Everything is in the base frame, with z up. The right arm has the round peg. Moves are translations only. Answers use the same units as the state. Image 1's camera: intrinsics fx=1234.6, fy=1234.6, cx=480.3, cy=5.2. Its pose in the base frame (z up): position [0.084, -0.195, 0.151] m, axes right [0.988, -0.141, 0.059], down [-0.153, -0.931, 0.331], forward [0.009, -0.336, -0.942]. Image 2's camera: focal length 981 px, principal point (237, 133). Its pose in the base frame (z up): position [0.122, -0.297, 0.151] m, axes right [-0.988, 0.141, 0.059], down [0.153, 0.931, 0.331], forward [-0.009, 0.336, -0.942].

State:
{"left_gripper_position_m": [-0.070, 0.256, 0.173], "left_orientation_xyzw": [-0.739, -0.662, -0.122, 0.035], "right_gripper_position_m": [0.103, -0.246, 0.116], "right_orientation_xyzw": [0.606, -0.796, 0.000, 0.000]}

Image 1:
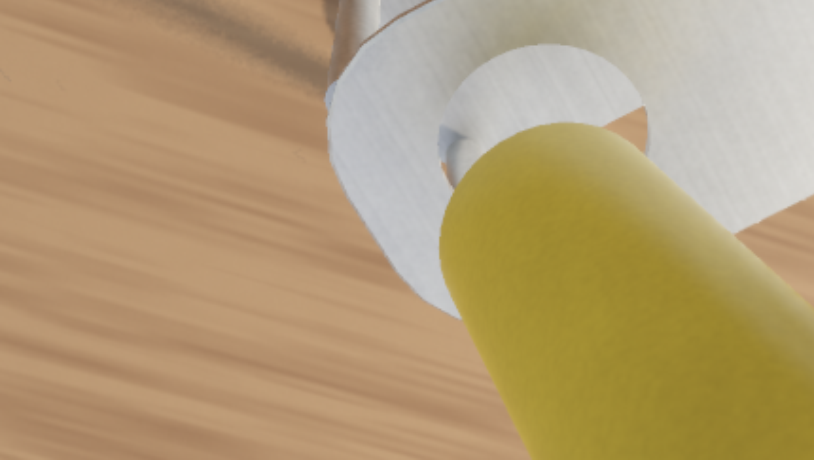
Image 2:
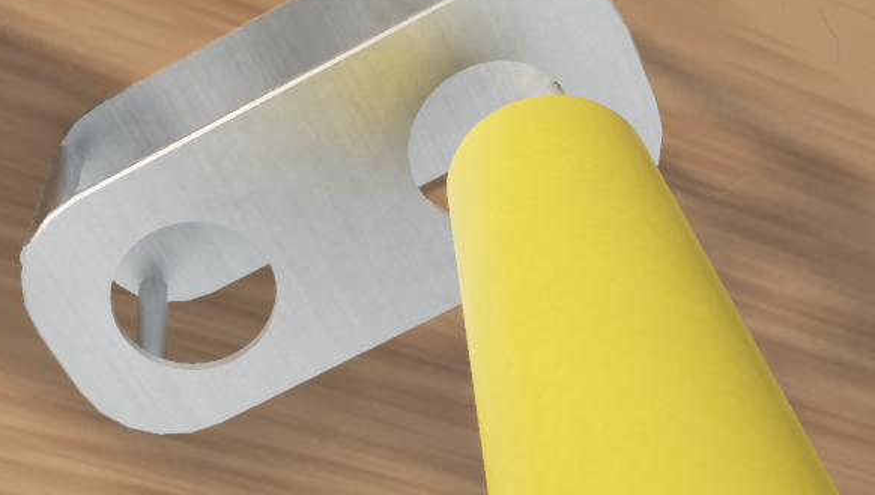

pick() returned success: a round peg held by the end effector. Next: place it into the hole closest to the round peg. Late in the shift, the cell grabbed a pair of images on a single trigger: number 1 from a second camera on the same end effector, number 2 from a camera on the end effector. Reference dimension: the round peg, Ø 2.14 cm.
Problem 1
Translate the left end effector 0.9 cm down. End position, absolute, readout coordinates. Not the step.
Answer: [-0.070, 0.256, 0.164]
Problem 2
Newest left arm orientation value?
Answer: [-0.739, -0.662, -0.122, 0.035]
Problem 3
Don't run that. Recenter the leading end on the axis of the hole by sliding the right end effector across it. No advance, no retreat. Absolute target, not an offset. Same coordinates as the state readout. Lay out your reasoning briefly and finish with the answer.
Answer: Now at [0.103, -0.246, 0.116]
Move by [0.001, 0.001, 0.000]
x: 0.103 + 0.001 = 0.104
y: -0.246 + 0.001 = -0.245
z: 0.116 + 0.000 = 0.116
Answer: [0.104, -0.245, 0.116]
